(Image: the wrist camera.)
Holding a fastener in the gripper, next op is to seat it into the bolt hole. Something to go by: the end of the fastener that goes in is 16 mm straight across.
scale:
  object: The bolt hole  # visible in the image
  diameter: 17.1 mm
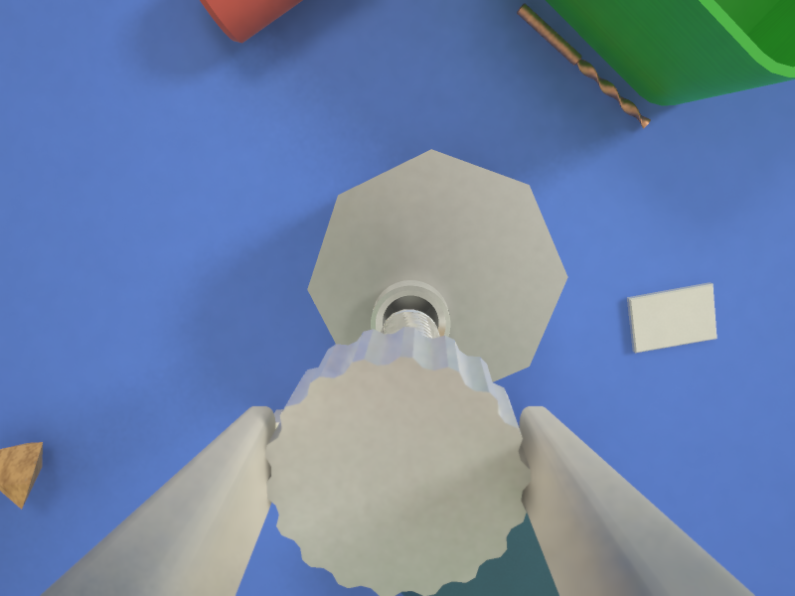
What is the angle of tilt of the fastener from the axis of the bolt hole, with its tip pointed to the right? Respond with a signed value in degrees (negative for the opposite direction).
+1
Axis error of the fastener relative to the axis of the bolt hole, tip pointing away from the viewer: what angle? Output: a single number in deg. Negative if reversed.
0
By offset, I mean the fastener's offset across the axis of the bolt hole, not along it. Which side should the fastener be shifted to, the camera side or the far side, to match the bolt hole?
The far side, 2.5 mm.
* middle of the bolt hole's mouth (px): [410, 324]
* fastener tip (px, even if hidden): [409, 337]
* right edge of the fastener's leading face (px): [437, 337]
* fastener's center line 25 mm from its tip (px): [406, 370]
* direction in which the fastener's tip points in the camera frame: [0.05, -0.23, 0.97]
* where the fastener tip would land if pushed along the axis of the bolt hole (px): [410, 316]
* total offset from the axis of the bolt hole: 2.5 mm
